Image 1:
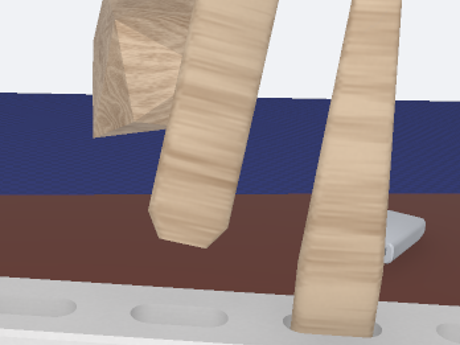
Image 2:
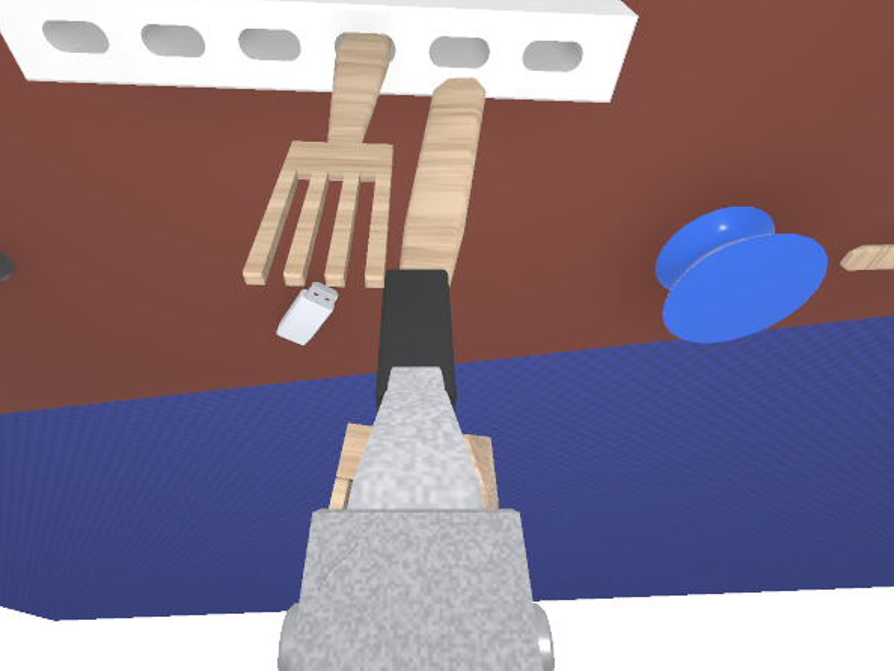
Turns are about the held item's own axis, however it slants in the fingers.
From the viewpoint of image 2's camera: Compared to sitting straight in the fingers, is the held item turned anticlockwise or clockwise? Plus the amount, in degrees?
anticlockwise, 7°

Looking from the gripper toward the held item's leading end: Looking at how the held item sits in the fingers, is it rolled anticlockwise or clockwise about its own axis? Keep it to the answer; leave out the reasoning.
anticlockwise
